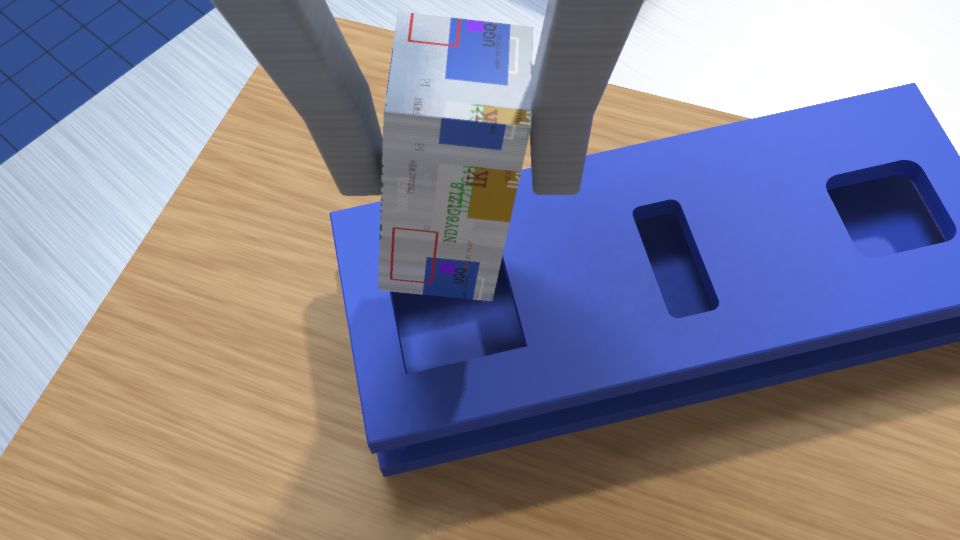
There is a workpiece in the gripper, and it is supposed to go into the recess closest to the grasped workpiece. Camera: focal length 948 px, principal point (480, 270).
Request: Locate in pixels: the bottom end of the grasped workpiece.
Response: (439, 249)

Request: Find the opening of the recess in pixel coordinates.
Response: (454, 306)

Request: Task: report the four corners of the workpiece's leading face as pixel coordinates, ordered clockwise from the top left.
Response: (389, 199), (496, 210), (492, 301), (377, 290)

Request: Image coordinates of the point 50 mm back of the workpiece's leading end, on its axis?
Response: (459, 89)

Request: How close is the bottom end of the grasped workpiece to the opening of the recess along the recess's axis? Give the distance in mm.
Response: 18.1 mm

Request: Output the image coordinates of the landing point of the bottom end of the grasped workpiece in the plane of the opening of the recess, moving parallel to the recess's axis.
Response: (447, 289)

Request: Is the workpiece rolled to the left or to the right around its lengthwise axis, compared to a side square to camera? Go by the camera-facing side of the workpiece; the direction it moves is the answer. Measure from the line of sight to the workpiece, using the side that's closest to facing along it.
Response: Right

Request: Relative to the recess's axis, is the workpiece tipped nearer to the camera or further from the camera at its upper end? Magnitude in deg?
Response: Further, 1 degree

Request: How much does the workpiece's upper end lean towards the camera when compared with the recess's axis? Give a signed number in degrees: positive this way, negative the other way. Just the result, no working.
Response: -1

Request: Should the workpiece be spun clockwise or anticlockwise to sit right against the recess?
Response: anticlockwise

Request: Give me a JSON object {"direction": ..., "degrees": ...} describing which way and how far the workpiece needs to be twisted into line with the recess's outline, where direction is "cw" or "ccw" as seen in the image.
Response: {"direction": "ccw", "degrees": 15}

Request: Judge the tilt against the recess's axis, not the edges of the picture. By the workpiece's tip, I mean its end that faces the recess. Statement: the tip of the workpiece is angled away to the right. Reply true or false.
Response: false

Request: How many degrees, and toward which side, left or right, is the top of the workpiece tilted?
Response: 11 degrees, right

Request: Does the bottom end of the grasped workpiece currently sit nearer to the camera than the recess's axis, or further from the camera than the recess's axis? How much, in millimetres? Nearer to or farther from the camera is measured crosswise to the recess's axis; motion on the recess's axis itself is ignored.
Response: Further, 5.1 mm

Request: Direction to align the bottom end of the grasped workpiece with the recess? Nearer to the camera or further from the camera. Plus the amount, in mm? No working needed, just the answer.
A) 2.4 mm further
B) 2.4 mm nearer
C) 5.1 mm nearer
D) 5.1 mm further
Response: C
